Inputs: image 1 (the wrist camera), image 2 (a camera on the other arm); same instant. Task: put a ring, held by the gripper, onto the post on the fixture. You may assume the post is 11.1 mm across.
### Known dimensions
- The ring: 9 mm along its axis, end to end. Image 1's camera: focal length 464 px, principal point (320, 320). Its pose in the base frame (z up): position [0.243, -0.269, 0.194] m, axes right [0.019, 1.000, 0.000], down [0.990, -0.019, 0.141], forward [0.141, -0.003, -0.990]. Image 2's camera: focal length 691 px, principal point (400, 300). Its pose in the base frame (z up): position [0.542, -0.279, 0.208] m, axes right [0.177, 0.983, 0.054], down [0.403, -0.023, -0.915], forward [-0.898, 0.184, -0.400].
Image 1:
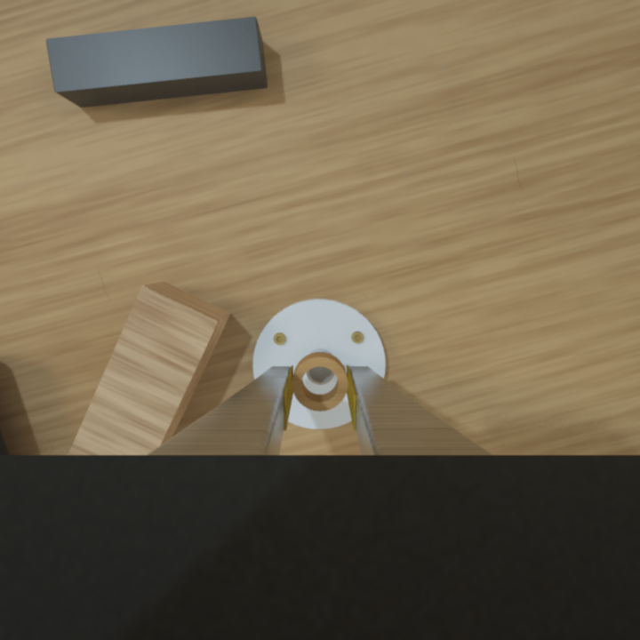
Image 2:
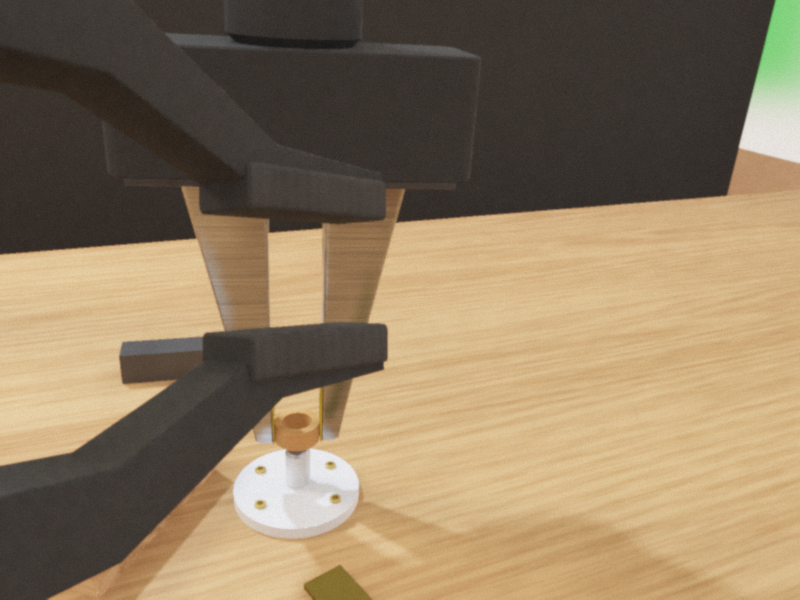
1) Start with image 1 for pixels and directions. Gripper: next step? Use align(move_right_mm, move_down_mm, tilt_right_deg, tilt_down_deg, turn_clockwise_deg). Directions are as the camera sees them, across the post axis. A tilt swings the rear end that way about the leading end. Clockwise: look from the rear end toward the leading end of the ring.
align(0.2, -0.6, 0, 0, 0)
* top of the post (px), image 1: (320, 371)
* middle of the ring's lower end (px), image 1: (319, 377)
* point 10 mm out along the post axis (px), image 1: (320, 378)
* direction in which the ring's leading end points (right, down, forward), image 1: [0.00, -0.14, 0.99]
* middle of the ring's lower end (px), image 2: (297, 438)
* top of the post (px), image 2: (297, 449)
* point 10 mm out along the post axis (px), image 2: (297, 430)
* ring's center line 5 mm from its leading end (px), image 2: (297, 428)
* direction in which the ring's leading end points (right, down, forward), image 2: [-0.05, 0.92, 0.40]
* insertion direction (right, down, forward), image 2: [-0.05, 0.91, 0.40]
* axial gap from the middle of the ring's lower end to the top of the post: 6.3 mm
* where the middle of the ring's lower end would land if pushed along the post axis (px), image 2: (297, 450)
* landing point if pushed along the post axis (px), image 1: (319, 373)
